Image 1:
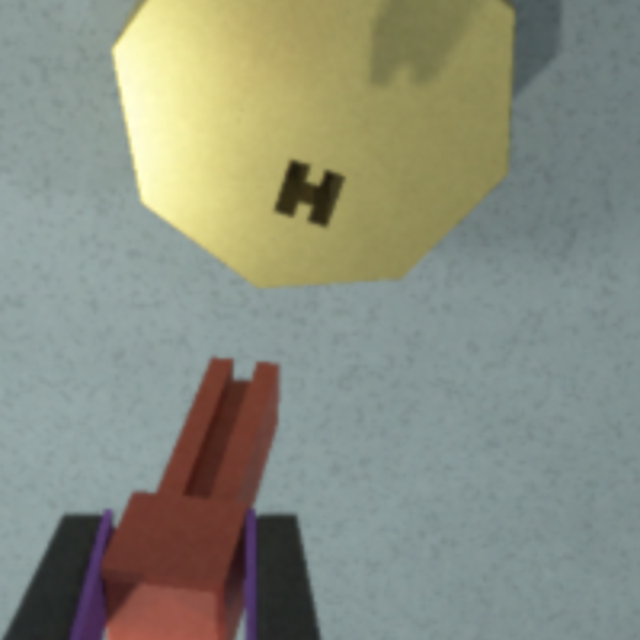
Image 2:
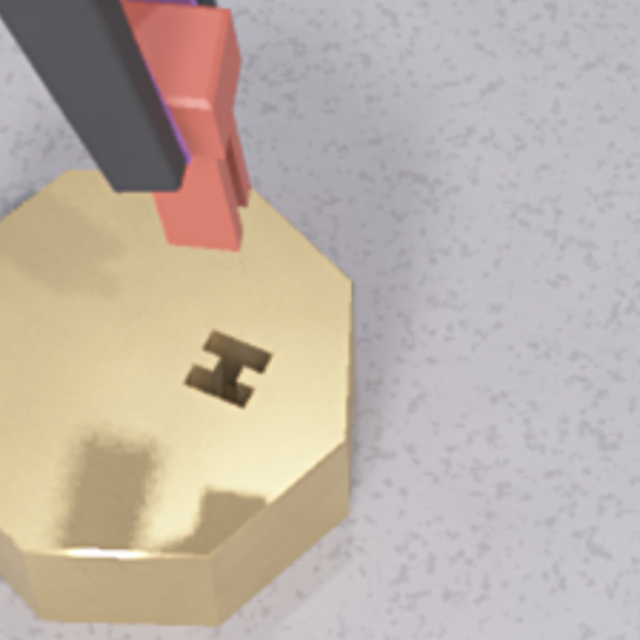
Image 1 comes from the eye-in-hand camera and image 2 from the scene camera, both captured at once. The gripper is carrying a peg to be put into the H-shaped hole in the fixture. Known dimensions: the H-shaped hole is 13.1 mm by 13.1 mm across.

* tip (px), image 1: (246, 387)
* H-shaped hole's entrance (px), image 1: (309, 194)
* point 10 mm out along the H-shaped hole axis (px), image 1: (307, 214)
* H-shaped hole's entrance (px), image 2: (228, 368)
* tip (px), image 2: (210, 217)
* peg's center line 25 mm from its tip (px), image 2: (193, 154)
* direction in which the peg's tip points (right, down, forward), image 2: [0.06, 0.48, 0.87]
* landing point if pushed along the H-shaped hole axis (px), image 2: (232, 410)
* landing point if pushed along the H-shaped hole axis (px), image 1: (270, 203)
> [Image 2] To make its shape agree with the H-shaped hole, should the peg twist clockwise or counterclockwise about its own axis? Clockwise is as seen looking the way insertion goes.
clockwise
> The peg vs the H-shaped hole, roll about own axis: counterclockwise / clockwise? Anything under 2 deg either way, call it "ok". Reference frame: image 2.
counterclockwise
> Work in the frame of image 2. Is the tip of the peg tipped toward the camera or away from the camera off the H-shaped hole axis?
away
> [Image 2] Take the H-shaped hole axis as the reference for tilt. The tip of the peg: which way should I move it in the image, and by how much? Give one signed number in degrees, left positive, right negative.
4°
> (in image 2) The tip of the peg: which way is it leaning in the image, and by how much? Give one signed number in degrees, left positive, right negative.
-4°
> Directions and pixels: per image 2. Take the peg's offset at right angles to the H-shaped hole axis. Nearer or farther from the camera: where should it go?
farther
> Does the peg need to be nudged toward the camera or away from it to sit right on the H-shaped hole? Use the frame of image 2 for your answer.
Away from it
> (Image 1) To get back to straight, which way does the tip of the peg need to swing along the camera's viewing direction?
Toward the camera
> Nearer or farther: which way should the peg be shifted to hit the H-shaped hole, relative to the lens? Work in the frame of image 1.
Nearer
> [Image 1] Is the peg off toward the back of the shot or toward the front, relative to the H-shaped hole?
Toward the back
